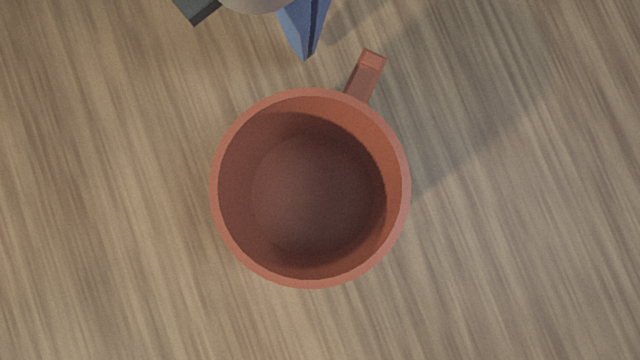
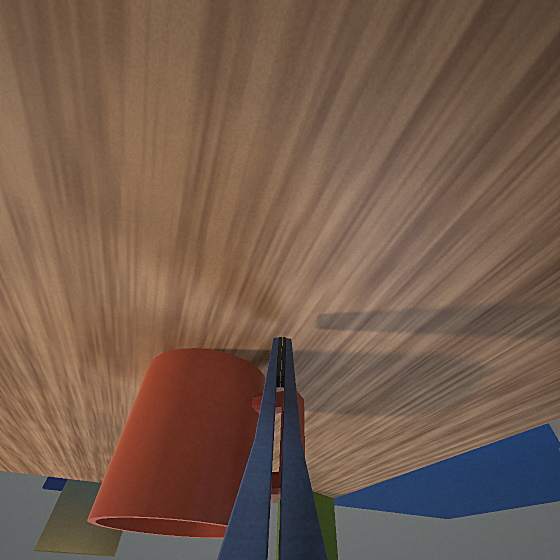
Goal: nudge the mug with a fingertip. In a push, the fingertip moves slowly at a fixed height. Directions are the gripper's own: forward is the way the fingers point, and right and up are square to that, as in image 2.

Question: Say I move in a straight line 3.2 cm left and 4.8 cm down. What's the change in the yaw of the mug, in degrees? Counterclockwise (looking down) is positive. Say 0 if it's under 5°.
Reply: 0
